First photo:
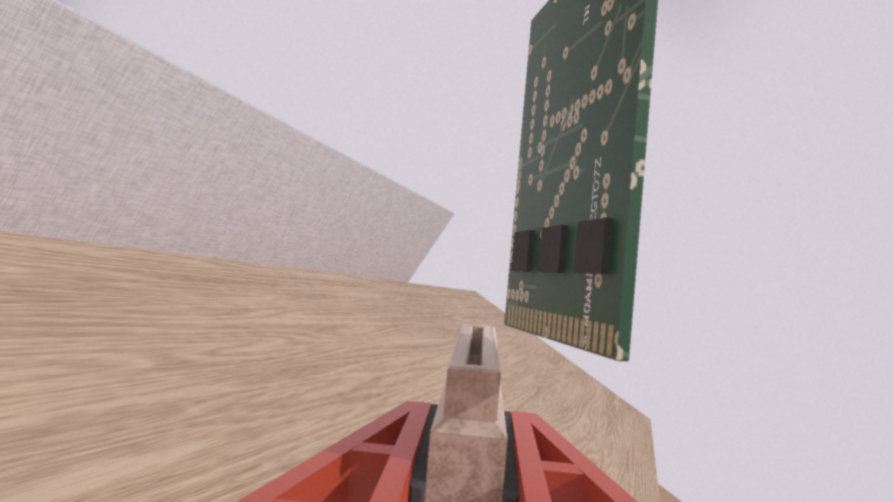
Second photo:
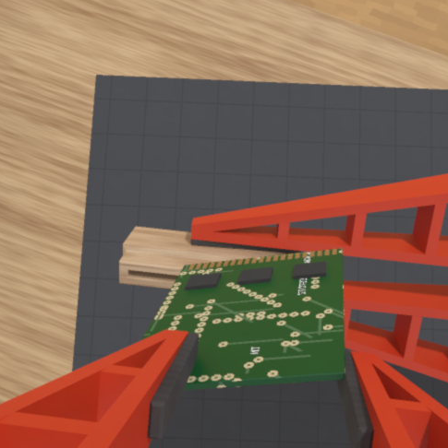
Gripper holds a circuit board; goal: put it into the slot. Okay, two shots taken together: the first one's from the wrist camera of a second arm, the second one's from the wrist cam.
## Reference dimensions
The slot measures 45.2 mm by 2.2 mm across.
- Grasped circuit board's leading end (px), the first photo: (552, 339)
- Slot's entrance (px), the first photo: (476, 341)
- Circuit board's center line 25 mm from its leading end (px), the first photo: (566, 174)
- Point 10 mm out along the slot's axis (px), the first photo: (481, 285)
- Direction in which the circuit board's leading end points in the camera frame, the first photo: [-0.09, 0.99, -0.04]
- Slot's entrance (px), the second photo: (203, 282)
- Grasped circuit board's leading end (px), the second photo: (261, 259)
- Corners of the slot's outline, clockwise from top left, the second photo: (127, 270), (280, 287), (280, 294), (127, 277)
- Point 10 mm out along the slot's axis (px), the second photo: (197, 298)
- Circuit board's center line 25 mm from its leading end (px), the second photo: (249, 302)
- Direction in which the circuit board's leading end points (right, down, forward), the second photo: [0.14, -0.34, 0.93]
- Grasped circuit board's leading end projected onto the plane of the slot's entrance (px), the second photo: (262, 253)
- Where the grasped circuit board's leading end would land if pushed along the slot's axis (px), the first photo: (550, 364)
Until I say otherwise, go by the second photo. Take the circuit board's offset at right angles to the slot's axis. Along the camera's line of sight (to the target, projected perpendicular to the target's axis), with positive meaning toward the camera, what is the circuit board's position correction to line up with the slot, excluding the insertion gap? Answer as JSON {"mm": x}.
{"mm": -14}
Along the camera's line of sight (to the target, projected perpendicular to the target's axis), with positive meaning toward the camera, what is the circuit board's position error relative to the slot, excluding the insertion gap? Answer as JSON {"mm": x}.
{"mm": 14}
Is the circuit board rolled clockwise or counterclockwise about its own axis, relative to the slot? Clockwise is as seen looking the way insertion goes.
Counterclockwise
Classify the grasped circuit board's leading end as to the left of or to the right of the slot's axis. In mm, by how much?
14 mm right
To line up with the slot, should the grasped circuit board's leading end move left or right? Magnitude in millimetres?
14 mm left
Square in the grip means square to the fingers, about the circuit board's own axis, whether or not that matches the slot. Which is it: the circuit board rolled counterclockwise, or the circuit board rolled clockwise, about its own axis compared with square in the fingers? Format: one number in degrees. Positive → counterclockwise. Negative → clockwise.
+14.8
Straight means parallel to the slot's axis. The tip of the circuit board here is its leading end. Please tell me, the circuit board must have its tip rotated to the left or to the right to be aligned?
To the left.
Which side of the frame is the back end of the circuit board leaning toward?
Left
